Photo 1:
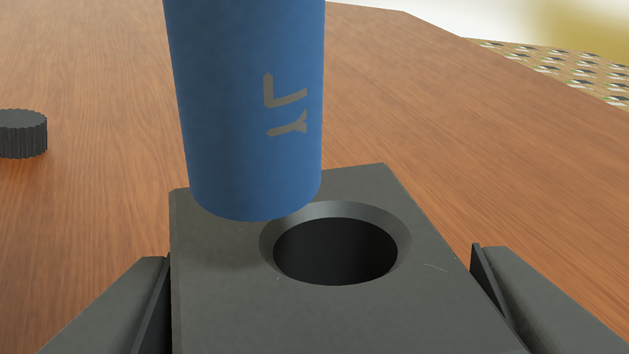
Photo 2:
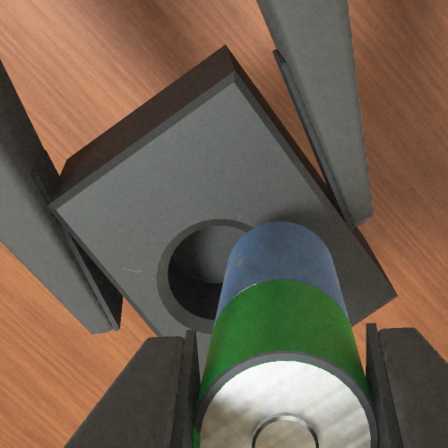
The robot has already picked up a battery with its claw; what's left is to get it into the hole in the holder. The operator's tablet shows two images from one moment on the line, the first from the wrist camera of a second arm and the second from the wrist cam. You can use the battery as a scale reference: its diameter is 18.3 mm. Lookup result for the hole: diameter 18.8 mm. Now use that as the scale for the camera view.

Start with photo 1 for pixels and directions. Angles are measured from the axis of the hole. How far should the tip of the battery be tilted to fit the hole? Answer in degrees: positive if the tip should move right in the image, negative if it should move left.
+1.7°

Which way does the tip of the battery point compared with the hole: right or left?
Left

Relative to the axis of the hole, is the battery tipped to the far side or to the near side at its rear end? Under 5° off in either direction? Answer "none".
Near side

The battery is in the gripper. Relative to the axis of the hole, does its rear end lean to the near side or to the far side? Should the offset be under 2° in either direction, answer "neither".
Near side

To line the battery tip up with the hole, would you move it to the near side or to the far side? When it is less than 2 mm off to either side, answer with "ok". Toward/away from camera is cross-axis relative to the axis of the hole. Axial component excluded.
ok

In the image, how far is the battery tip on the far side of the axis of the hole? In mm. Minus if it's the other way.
-0.3

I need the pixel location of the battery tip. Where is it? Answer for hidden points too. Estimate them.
(255, 180)

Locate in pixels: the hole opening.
(334, 238)

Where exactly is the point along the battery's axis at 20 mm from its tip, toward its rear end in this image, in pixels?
(247, 48)

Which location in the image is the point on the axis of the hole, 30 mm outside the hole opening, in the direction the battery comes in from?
(331, 38)

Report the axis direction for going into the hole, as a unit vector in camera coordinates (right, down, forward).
[0.03, 0.89, 0.46]

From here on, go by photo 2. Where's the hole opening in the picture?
(219, 278)

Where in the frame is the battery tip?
(280, 274)

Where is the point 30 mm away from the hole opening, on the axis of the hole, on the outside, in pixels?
(229, 358)

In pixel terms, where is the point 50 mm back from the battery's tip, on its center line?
(283, 384)

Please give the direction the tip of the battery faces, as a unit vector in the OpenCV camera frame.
[0.02, -0.16, 0.99]

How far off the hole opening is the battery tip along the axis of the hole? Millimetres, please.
10.5 mm

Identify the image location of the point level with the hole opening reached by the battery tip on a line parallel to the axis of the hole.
(273, 251)

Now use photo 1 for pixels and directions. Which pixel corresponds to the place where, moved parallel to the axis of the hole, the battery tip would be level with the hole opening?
(260, 243)
